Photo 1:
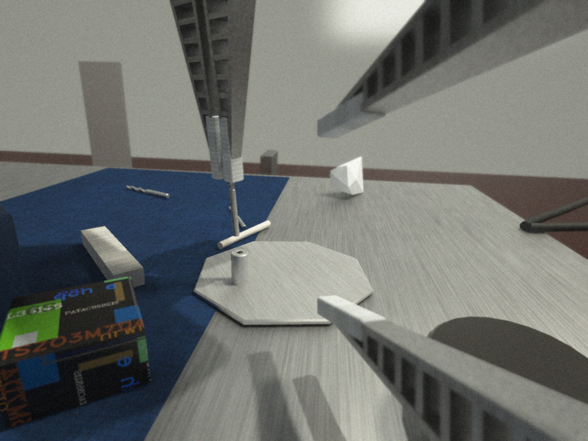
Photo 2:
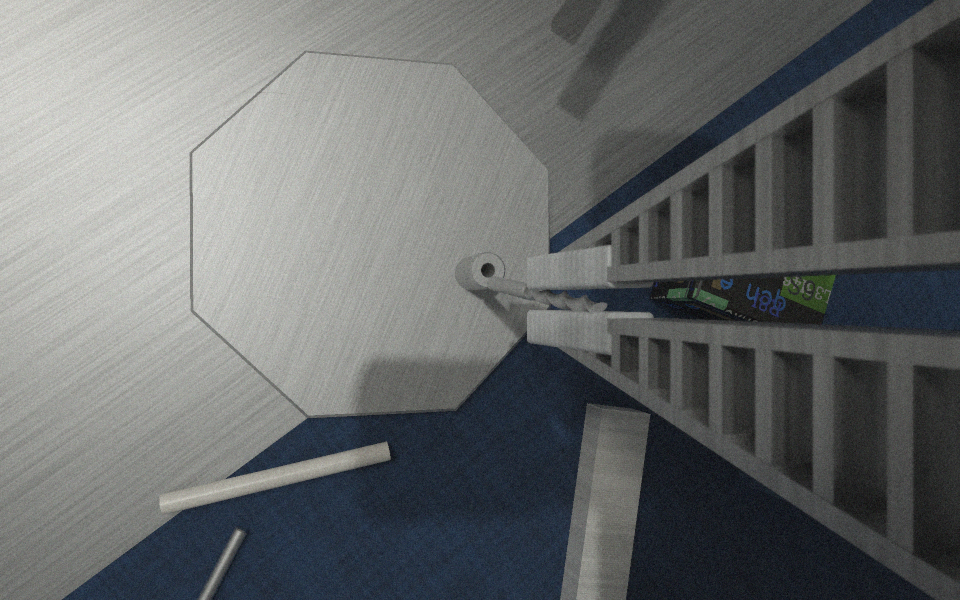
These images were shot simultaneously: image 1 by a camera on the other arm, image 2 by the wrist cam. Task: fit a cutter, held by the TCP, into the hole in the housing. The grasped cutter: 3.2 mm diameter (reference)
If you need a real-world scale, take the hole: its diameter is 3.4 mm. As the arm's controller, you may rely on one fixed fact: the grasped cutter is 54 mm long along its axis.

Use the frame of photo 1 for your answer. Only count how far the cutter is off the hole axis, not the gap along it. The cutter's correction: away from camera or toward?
Toward the camera.

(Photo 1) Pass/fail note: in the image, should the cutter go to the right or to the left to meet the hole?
To the right

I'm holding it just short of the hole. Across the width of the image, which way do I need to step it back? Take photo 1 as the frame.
To the right.

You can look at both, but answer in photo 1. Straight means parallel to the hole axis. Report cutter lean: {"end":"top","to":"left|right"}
{"end":"top","to":"left"}

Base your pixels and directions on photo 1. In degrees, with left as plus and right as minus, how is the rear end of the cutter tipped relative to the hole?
+4°

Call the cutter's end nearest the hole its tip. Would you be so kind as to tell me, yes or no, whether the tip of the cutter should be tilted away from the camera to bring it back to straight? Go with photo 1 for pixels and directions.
Yes
